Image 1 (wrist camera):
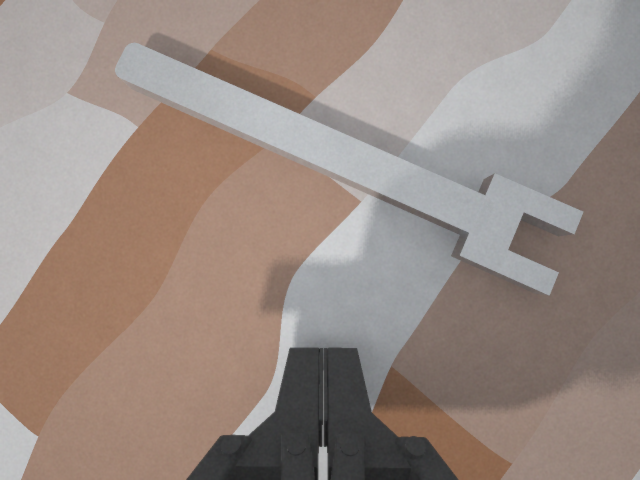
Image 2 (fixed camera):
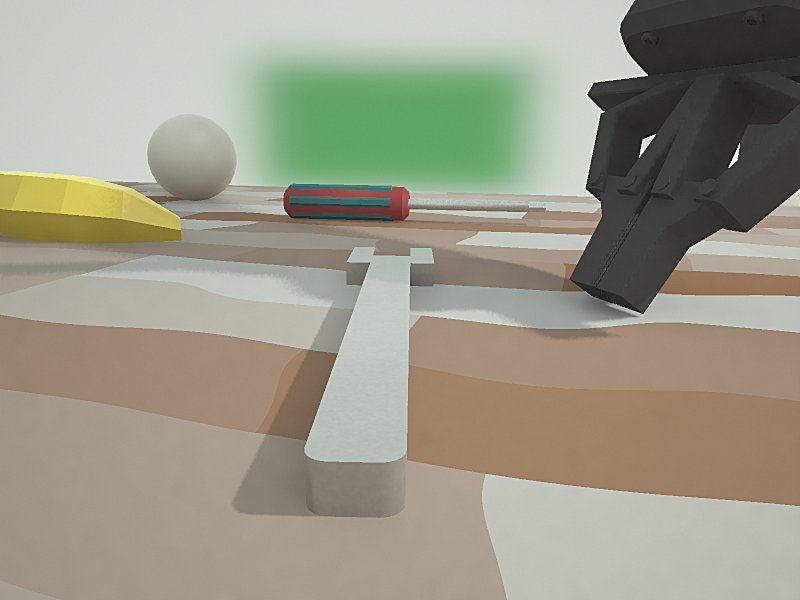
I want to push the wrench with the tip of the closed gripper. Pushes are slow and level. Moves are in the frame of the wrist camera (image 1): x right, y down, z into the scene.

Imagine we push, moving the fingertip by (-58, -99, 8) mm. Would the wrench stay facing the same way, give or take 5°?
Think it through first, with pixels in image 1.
The push goes from (323, 360) to (154, 66).
In image 1, it goes mostly up.
The center of mass is at (357, 165).
The push's line passes left of the center of mass.
Pushing up, left of the center of mass, turns it clockwise.
Answer: No.

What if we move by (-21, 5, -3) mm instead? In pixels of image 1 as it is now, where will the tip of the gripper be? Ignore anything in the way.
(255, 379)
